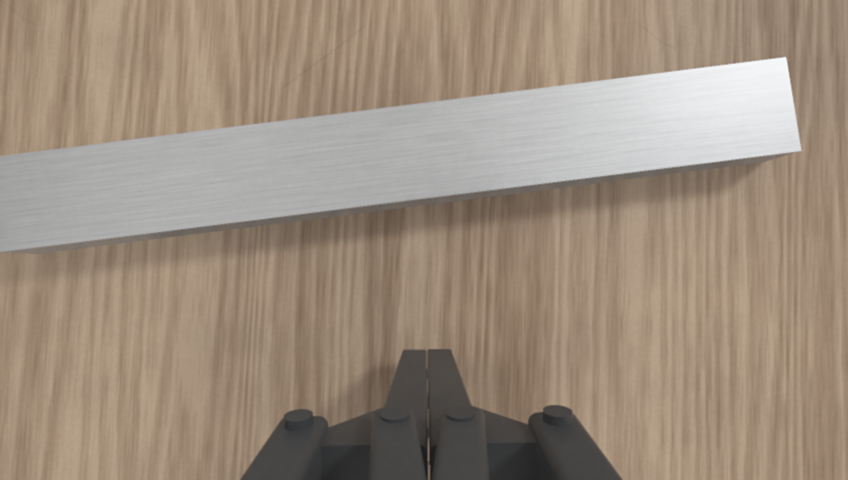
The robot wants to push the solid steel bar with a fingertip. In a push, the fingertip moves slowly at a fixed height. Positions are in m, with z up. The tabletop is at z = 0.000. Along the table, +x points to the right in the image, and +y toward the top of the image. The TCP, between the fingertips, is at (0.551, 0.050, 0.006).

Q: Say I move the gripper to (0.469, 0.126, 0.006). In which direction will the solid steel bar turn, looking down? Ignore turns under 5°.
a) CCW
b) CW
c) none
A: b
